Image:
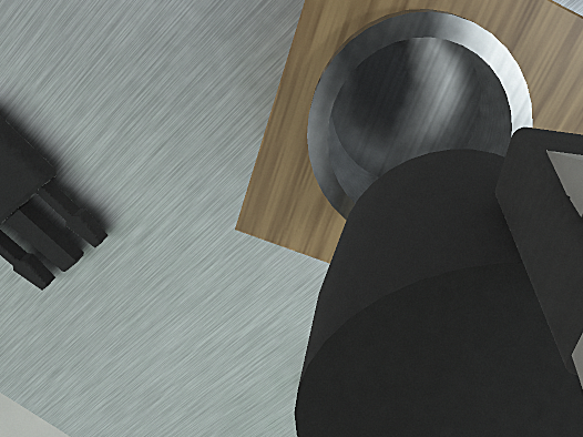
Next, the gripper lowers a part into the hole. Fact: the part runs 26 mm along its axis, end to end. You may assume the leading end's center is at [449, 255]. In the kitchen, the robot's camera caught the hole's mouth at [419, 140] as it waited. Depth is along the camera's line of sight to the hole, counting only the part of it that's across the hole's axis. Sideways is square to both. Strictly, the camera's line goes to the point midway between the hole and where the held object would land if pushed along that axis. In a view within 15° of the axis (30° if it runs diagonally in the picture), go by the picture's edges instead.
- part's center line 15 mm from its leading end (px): [467, 336]
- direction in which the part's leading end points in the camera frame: [-0.01, -0.64, 0.77]
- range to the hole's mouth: 9.9 cm
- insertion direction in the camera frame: [-0.03, -0.54, 0.84]
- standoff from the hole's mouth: 34.8 mm
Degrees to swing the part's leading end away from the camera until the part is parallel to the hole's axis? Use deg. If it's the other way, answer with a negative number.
6
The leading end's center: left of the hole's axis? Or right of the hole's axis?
left
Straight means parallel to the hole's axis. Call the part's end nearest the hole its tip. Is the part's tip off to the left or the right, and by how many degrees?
The right, 4°
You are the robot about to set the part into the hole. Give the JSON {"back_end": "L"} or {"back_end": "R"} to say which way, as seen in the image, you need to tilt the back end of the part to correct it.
{"back_end": "R"}
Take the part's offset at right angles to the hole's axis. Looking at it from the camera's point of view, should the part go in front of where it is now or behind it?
front
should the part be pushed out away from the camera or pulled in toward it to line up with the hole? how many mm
pulled in toward the camera, 4.4 mm
